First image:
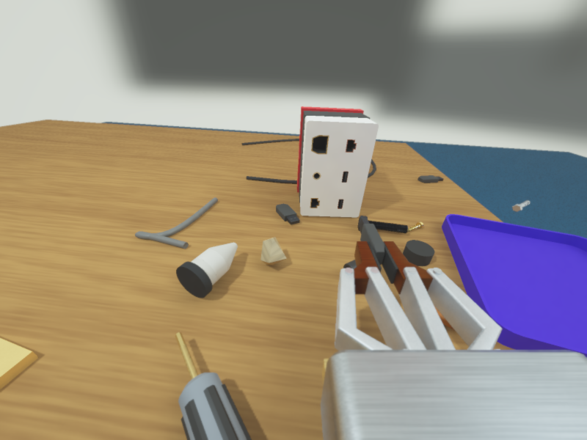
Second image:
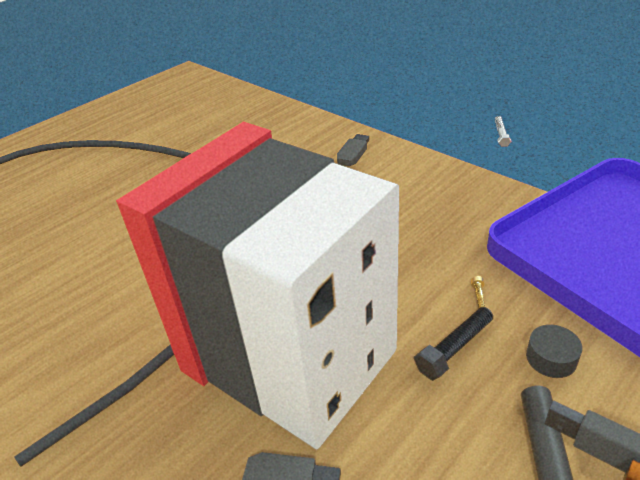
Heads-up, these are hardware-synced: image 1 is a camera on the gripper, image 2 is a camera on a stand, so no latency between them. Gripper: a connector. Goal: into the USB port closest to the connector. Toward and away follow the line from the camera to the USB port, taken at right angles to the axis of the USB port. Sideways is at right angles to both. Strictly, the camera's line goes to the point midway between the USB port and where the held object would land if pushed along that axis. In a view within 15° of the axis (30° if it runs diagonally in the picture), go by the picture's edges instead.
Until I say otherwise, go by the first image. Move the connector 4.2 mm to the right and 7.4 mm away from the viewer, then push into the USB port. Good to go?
No. That move goes the wrong way. Roll the connector 2° clockwise, as seen from its rear end. Move the connector 4.2 mm to the right and 7.4 mm toward the viewer. Then push it straight in.
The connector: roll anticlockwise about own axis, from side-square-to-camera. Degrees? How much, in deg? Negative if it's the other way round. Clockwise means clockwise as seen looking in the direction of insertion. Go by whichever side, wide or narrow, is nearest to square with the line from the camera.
-29
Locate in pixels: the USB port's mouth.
[345, 177]
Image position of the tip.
[362, 223]
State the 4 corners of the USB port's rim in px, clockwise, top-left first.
[343, 171], [348, 171], [346, 182], [341, 182]
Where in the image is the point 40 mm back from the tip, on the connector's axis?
[377, 255]
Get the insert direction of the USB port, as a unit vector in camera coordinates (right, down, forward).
[0.00, -0.53, 0.85]
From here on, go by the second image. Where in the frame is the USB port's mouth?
[369, 312]
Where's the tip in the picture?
[548, 412]
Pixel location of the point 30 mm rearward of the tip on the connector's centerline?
[630, 452]
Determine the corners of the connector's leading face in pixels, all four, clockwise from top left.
[553, 399], [548, 416], [544, 424], [549, 408]
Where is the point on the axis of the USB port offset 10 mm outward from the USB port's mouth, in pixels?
[387, 321]
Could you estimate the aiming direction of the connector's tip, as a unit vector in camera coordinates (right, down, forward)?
[-0.80, -0.34, 0.50]
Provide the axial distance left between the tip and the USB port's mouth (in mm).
83.9 mm
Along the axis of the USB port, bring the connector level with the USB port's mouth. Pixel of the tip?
[369, 324]
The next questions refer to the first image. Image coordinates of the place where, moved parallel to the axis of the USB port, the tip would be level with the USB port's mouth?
[344, 184]
